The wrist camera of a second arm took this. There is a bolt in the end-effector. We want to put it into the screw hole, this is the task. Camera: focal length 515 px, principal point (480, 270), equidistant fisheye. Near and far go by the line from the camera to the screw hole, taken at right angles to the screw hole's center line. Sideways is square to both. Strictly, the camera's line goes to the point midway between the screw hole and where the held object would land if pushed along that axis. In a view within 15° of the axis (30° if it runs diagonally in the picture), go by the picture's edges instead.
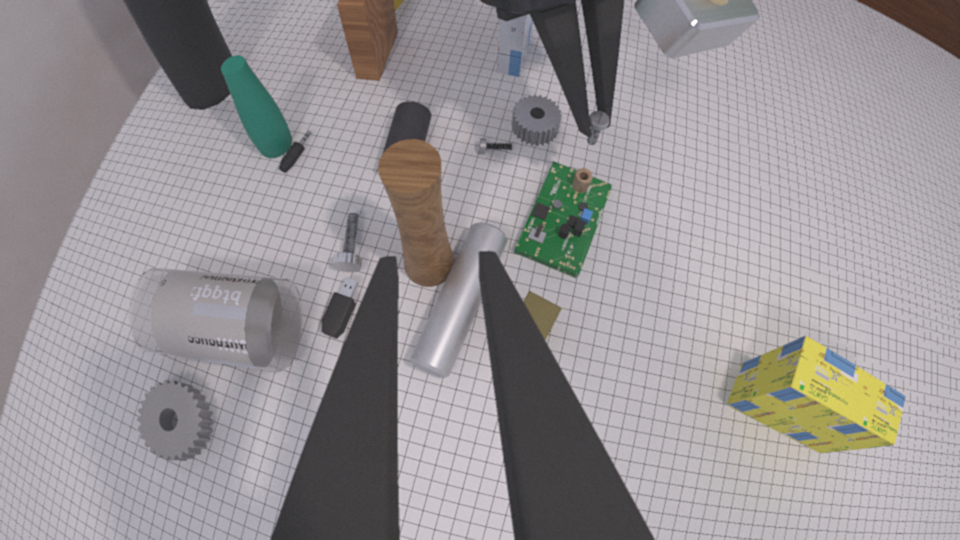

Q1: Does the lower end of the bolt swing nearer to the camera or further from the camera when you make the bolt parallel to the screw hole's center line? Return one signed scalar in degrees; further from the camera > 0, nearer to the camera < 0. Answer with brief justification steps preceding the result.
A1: If it were straight, the bolt would be seen about 37° from end-on
It's seen about 37° from end-on
Its rear end leans 37 - 37 = 0°
So: 0
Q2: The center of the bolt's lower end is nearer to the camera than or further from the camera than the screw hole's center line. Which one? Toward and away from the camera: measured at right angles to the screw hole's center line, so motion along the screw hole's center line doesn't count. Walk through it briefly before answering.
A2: Lower end at (591, 141), screw hole at (584, 175)
Gap along the axis ≈ 38.8 mm
Pushed straight in, it lands at (579, 175)
Its miss has a component of 1.7 px nearer to the camera
Scale that way ≈ 1.26 px/mm
Offset = 1.7 / 1.26 = 1.3 mm
So: Nearer
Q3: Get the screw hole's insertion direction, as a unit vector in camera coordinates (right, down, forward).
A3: [-0.02, 0.35, 0.94]
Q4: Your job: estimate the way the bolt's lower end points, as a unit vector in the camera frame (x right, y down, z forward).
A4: [-0.02, 0.35, 0.94]
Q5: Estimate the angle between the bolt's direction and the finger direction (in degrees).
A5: 28
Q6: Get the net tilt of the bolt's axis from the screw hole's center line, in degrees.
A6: 0
